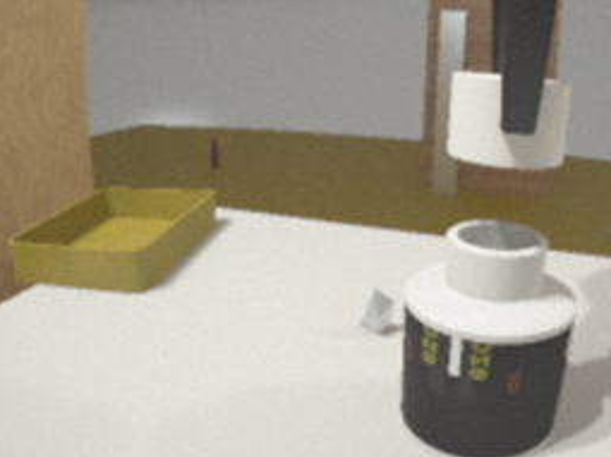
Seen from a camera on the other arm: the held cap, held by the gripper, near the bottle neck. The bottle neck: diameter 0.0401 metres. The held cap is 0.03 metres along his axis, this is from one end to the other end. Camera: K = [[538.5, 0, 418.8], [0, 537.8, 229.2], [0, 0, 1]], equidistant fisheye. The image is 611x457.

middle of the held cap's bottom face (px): [505, 155]
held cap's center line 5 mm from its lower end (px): [506, 142]
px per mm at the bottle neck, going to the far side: 0.8
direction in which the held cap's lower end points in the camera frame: [-0.05, 0.95, 0.32]
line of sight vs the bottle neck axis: 71°
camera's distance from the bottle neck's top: 21.3 cm
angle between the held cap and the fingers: 1°
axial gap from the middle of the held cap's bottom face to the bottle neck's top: 32.4 mm
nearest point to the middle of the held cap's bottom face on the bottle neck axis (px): [505, 155]
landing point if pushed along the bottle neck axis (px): [497, 236]
